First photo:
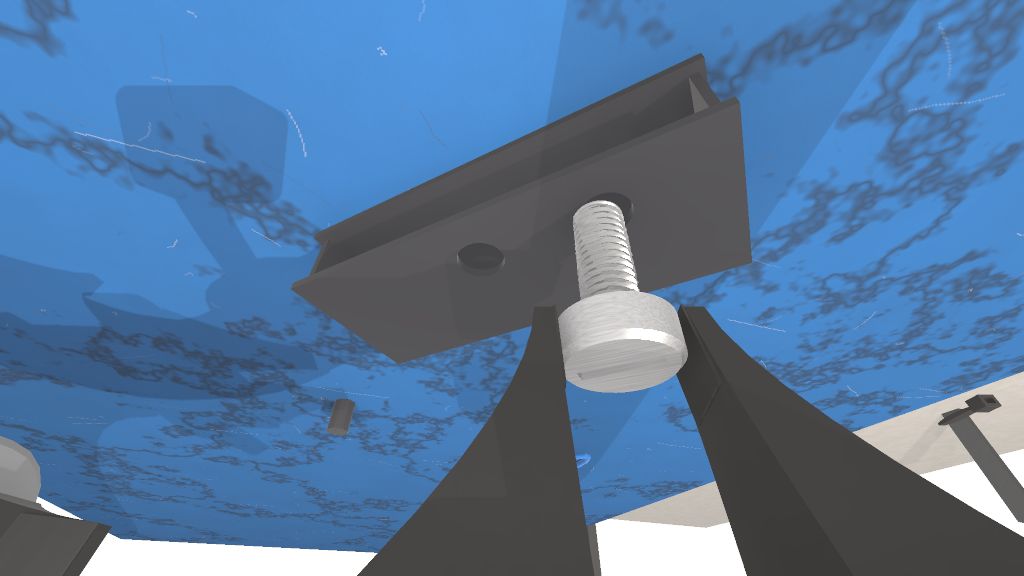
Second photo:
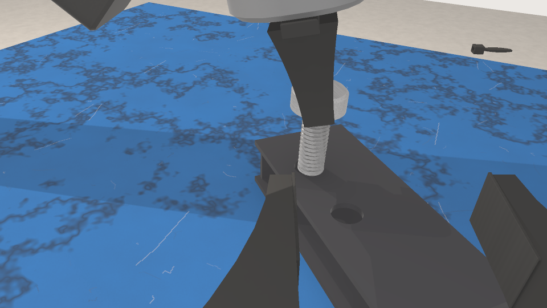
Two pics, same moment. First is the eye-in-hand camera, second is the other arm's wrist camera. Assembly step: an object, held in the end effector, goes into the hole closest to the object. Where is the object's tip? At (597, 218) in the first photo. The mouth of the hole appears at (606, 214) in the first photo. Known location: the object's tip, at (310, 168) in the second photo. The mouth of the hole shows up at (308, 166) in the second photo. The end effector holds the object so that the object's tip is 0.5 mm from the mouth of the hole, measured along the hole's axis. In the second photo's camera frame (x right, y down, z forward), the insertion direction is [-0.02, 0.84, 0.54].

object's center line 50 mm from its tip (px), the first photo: (619, 360)
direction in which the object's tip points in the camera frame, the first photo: [0.02, -0.78, 0.62]
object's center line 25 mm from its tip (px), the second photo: (314, 132)
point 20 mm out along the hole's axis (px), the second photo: (310, 137)
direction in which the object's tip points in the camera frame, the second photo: [-0.06, 0.83, 0.56]
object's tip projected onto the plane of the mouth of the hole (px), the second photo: (310, 169)
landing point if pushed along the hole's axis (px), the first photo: (597, 217)

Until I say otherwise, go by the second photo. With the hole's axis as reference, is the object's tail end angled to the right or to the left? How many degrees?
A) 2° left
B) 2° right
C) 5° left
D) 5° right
B

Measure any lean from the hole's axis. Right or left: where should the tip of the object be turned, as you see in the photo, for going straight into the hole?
right

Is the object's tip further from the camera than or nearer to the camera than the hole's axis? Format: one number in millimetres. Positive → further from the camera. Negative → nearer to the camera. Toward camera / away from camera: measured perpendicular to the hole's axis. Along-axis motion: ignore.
-2.5

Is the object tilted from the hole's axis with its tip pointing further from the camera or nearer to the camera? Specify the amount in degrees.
further, 1°

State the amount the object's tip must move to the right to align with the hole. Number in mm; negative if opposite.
-1.3

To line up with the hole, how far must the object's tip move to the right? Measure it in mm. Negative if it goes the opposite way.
-1.3
